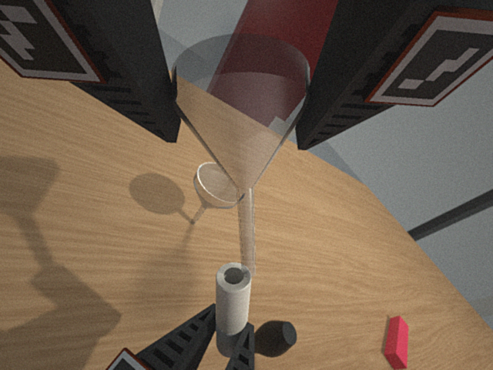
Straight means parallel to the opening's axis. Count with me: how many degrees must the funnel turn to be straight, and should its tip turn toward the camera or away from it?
20.3 degrees, away from the camera.

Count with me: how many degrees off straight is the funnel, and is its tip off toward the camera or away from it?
20.3 degrees, toward the camera.

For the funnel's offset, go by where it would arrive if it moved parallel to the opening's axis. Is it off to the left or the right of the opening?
right

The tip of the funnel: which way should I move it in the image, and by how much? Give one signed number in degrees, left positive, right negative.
6.2°

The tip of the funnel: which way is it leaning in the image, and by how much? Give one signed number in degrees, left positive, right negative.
-6.2°

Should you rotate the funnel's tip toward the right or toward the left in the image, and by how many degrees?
Toward the left, 6.2°
